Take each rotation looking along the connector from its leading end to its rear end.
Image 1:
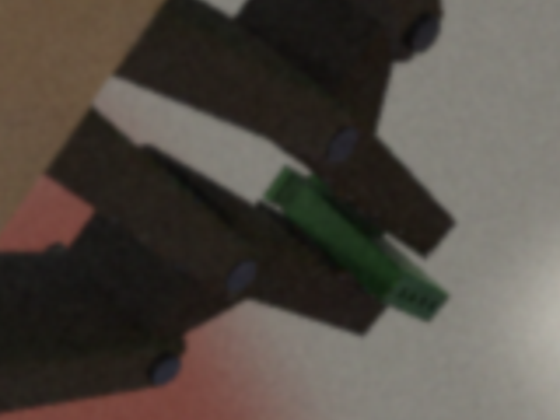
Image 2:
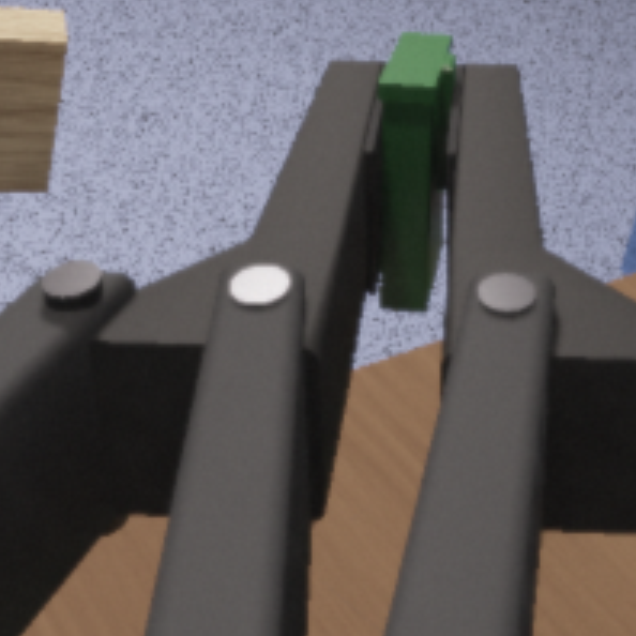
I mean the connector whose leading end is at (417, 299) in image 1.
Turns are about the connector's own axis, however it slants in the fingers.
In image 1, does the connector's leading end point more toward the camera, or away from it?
toward
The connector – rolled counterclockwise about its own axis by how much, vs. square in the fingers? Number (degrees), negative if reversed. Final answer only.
4
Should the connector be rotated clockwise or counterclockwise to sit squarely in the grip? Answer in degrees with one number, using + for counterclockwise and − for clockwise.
-4
